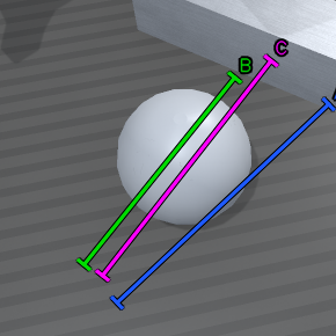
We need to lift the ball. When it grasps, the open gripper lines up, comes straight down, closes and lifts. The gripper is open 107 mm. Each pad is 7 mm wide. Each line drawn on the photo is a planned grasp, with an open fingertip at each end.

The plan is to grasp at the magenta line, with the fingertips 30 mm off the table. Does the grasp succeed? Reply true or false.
true
